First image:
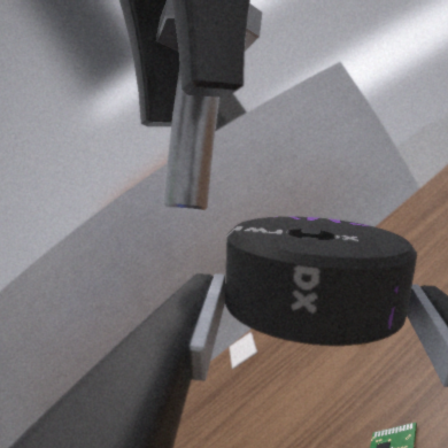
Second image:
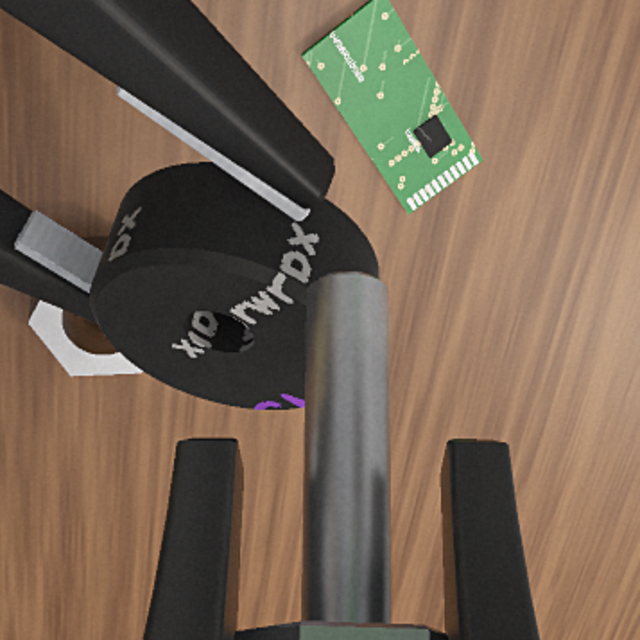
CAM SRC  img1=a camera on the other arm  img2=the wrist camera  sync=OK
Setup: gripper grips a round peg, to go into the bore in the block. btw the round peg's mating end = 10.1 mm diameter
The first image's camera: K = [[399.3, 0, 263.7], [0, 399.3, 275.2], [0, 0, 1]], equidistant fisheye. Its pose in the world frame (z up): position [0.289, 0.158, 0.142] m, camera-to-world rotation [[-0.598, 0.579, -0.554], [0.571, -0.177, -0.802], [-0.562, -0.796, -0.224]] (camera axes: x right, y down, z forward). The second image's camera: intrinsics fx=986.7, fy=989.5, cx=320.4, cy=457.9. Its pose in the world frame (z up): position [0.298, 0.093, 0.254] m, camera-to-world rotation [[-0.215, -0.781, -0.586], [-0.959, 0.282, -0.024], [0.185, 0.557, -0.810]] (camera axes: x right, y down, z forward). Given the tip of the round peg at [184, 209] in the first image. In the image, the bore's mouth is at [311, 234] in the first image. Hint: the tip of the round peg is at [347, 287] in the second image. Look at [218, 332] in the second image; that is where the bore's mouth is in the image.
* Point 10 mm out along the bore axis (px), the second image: [201, 392]
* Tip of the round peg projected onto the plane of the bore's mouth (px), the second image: [352, 267]
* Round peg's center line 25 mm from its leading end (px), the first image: [196, 102]
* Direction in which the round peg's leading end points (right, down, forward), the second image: [0.01, -0.96, 0.28]
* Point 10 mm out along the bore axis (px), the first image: [315, 186]
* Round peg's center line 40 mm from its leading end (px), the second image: [346, 615]
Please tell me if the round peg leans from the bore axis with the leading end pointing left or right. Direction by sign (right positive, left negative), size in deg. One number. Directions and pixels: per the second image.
-12
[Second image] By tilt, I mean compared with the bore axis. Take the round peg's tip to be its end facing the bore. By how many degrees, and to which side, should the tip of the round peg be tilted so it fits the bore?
12° to the right
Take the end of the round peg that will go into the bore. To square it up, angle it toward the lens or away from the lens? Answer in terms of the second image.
Away from the lens
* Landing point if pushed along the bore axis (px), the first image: [184, 222]
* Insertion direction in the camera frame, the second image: [0.20, -0.89, 0.42]
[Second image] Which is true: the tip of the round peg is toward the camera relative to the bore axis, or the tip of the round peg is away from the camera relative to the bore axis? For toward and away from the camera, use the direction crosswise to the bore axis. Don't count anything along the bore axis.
Toward
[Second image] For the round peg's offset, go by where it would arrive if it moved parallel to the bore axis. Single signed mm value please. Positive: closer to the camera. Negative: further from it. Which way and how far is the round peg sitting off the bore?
24
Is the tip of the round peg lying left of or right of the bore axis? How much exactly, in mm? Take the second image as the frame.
Right, 15 mm
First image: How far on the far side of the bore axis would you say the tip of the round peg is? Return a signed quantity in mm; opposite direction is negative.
6
